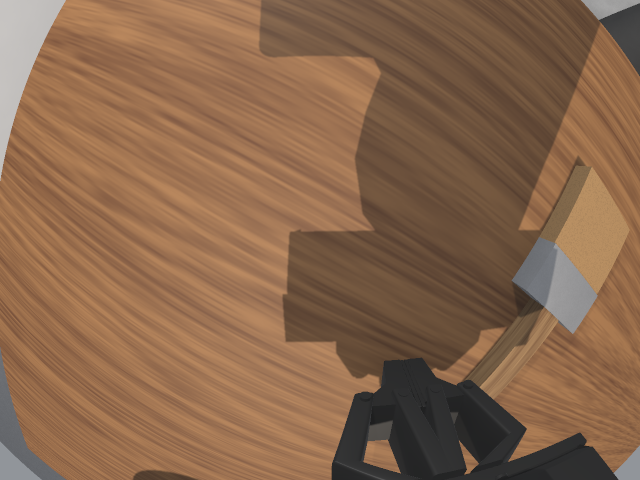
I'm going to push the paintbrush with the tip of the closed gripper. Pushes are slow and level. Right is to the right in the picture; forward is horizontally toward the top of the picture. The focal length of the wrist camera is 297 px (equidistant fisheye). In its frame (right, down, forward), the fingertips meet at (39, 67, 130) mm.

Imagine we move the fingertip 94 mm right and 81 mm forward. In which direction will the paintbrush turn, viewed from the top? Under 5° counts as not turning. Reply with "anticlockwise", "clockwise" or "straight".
clockwise
